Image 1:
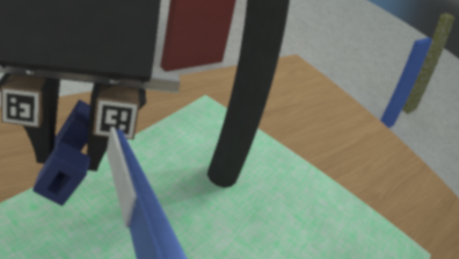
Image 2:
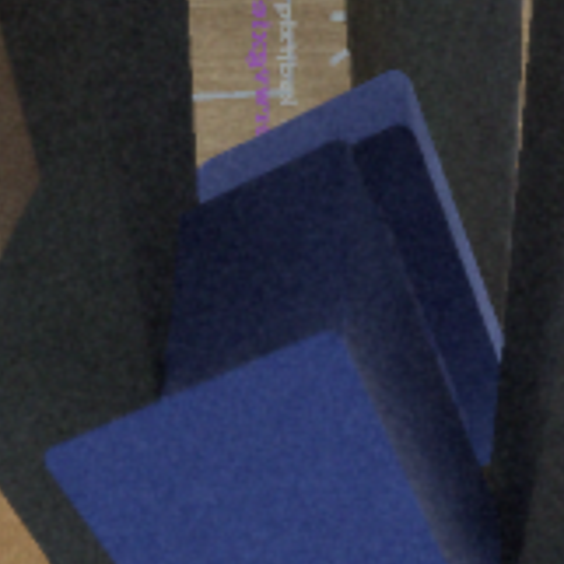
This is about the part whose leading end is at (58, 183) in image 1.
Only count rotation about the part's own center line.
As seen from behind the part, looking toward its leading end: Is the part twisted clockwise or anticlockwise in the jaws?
anticlockwise
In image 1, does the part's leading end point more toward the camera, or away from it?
toward
